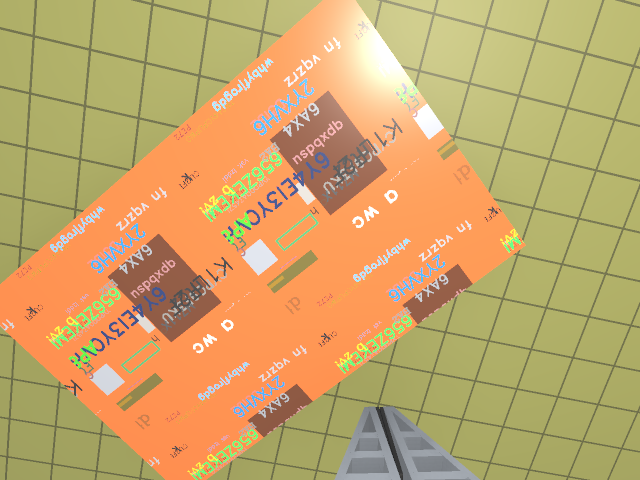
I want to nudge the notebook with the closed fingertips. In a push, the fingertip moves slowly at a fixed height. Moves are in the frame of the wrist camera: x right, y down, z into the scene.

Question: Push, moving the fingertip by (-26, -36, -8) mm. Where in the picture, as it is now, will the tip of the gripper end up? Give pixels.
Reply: (305, 319)

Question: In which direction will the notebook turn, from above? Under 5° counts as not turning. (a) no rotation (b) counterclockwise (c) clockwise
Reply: a
